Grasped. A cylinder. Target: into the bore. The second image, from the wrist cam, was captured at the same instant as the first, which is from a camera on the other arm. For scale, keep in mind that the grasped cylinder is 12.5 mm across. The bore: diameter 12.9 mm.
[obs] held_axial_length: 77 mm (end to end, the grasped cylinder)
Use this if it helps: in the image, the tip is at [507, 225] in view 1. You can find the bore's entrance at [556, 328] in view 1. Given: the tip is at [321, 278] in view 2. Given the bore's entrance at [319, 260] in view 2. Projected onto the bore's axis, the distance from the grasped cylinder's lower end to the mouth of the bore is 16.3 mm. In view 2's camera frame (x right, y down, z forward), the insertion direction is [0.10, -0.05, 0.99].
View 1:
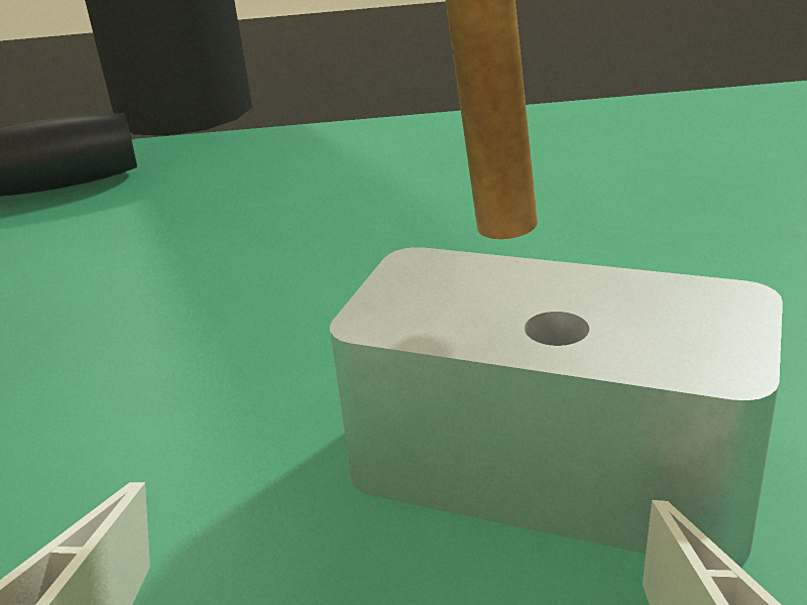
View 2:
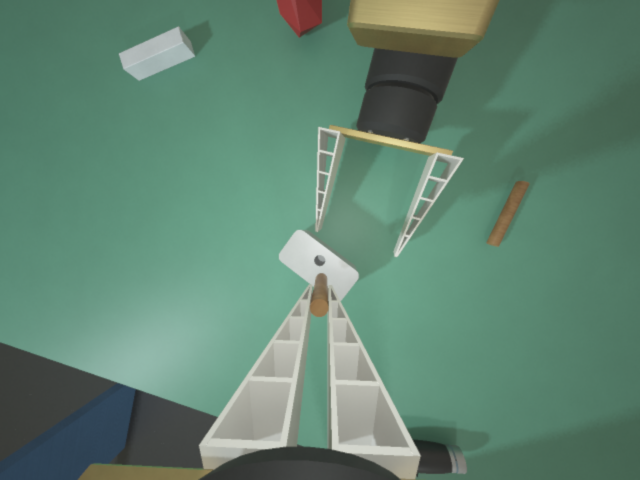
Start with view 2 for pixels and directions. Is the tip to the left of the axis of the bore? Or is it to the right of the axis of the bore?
Right
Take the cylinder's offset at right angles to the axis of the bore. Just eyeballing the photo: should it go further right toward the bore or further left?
It should go further left.
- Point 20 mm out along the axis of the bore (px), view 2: [317, 263]
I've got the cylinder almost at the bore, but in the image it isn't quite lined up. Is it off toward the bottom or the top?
bottom
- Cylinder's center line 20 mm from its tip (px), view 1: [496, 133]
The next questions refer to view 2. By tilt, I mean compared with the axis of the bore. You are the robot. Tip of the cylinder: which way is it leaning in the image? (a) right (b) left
b
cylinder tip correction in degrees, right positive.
4.9
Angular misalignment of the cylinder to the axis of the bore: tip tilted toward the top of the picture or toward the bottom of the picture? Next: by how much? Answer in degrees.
1.2° up
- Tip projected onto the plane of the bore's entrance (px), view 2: [323, 275]
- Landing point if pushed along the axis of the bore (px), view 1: [508, 293]
